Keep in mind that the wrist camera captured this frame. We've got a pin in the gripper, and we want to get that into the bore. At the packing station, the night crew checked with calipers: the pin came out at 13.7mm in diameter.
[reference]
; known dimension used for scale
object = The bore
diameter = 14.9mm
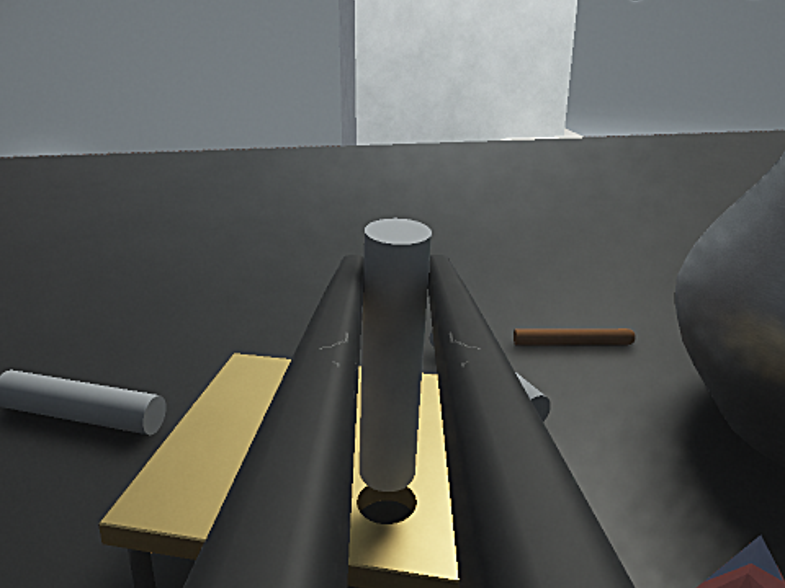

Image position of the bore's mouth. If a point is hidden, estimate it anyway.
(386, 501)
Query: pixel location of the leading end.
(387, 470)
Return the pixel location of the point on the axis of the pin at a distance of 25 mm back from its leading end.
(391, 385)
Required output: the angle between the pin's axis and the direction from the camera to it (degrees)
47°
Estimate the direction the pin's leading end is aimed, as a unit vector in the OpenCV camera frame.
[-0.03, 0.92, 0.40]
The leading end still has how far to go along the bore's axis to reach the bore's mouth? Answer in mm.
9.8 mm
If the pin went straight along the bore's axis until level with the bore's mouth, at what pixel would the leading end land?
(387, 502)
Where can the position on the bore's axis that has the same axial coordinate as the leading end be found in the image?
(386, 469)
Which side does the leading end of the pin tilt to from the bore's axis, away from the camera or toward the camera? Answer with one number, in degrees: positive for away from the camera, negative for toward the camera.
3
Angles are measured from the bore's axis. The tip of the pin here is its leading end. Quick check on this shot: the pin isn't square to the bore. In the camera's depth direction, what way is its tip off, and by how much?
Away from the camera, 3°
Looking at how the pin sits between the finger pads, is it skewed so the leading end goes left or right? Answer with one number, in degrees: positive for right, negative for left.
-2
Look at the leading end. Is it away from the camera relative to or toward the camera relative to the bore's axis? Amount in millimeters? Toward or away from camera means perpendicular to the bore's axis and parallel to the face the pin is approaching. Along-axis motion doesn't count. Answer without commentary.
Toward, 0.4 mm
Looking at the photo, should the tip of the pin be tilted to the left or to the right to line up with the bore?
To the right.
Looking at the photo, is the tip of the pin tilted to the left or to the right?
To the left.
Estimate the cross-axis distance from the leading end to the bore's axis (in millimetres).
0.4 mm
